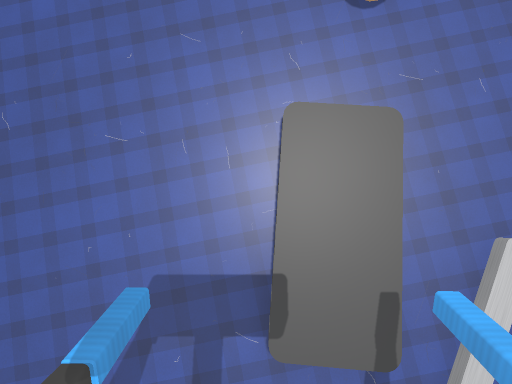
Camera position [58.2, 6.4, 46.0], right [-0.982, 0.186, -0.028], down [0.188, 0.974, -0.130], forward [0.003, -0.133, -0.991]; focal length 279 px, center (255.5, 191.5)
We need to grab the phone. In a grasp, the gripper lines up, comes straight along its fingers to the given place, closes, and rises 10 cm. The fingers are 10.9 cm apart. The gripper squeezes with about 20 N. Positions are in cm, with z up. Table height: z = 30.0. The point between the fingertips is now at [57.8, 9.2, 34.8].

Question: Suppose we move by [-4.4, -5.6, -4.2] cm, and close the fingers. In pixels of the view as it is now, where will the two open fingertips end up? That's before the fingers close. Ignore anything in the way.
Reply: [242, 163] and [438, 163]

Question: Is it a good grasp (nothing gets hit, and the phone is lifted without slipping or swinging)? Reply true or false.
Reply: true

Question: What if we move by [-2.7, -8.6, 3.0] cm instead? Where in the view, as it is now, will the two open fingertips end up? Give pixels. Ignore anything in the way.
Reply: [157, 34] and [499, 30]
